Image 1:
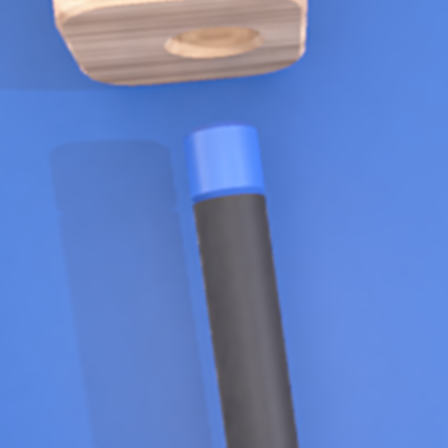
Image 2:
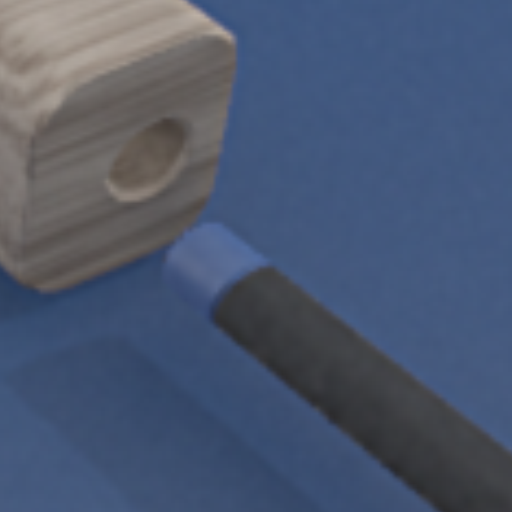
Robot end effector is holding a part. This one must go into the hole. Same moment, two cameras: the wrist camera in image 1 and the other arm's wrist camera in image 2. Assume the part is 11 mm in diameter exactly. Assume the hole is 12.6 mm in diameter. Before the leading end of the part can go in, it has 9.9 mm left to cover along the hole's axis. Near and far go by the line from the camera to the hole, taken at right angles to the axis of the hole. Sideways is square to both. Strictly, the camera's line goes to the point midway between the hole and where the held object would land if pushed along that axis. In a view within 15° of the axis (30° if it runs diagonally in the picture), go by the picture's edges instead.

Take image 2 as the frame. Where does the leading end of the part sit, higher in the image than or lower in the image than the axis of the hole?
lower

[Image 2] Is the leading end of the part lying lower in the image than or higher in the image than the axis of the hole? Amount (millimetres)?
lower, 6.1 mm

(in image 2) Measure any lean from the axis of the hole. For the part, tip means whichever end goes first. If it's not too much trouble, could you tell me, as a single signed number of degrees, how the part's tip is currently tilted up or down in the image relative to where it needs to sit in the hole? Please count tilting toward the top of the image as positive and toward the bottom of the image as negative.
-2°

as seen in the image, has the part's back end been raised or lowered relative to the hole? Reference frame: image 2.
it's been raised.

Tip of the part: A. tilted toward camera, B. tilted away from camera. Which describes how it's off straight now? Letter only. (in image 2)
A

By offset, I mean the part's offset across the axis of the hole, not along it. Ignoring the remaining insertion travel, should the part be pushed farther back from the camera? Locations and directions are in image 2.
No.

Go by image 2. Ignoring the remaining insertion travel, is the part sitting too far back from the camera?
Yes.
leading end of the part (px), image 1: (219, 128)
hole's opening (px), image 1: (215, 42)
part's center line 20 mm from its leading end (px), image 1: (237, 264)
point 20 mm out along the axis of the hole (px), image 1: (227, 186)
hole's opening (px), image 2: (151, 159)
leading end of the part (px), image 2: (188, 251)
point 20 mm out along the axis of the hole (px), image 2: (256, 248)
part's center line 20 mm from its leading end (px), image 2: (302, 342)
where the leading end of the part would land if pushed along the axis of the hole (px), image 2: (139, 208)
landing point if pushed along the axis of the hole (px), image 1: (213, 60)
